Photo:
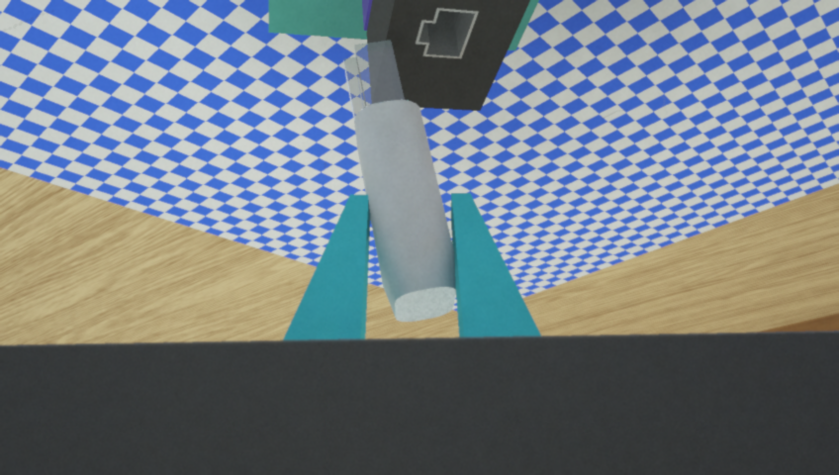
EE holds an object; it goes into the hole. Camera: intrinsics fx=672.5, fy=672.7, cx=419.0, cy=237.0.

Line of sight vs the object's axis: 50°
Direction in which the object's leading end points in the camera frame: [-0.19, -0.89, 0.42]
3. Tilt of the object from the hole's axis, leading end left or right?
Left
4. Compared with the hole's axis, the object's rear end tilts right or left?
Right
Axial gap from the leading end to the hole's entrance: 0.006 m
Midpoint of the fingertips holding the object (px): (410, 203)
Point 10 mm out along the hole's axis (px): (455, 75)
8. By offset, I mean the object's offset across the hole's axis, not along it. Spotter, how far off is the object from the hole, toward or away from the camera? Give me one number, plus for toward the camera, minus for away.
+2 mm
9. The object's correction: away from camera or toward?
Away from the camera.
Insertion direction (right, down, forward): [-0.09, -0.90, 0.44]
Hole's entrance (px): (449, 34)
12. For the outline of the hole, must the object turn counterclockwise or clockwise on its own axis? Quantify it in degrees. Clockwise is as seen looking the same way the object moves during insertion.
11° clockwise
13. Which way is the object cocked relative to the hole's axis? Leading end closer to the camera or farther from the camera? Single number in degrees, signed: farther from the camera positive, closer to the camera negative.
-1
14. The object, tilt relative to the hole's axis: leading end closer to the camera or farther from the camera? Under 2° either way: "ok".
ok
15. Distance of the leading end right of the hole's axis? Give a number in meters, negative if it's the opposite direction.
-0.015
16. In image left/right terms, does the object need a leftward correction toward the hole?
No
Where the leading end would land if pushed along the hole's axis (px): (371, 36)
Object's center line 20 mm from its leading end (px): (392, 151)
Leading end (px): (373, 62)
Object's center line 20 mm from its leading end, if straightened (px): (380, 152)
